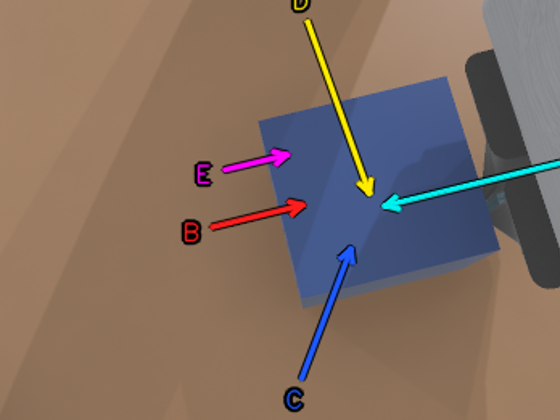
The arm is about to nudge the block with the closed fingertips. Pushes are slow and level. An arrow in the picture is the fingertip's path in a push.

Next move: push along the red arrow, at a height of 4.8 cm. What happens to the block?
It slides along with almost no turn.

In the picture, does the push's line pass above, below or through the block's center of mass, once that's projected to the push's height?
Through it

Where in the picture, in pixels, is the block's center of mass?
(368, 201)

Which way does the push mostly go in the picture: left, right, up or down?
right
